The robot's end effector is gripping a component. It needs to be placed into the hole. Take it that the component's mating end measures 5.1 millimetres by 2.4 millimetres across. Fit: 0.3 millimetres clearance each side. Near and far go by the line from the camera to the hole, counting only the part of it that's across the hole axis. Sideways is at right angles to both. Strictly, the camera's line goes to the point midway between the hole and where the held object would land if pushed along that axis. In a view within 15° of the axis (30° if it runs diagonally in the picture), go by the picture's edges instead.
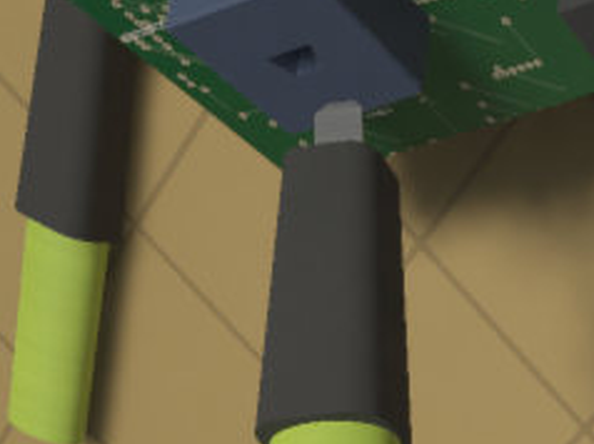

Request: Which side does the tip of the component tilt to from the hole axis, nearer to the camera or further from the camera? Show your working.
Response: If it were straight, the component would be seen about 51° from end-on
It's seen about 46° from end-on
Its back end leans 51 - 46 = 5° nearer to the camera, so its tip points further from the camera
Answer: further

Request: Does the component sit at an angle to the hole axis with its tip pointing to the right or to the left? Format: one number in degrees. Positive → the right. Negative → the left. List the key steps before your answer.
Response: Tip at (344, 107)
30 mm back along its center line: (338, 336)
If it were straight, that would be at (314, 344)
The difference has a component of 22.7 px to the right
At about 11.3 px/mm, that's 22.7 / 11.3 = 2.0 mm
Its back end leans asin(2.0 / 30) = 4° that way, so its tip points to the left
Answer: -4

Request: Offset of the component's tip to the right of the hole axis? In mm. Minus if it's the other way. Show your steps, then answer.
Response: Tip at (344, 107), hole at (298, 61)
Gap along the axis ≈ 4.5 mm
Pushed straight in, it lands at (348, 74)
Its miss has a component of 52.5 px to the right
Scale that way ≈ 10.86 px/mm
Offset = 52.5 / 10.86 = 4.8 mm
Answer: +4.8

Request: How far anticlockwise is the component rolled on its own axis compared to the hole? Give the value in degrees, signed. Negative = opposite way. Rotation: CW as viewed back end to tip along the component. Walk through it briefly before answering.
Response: Across its tip, its midline runs from (331, 109) to (357, 105)
Matched to the hole, that would run from (333, 111) to (355, 102)
So it's rolled about 16° clockwise
Answer: -16
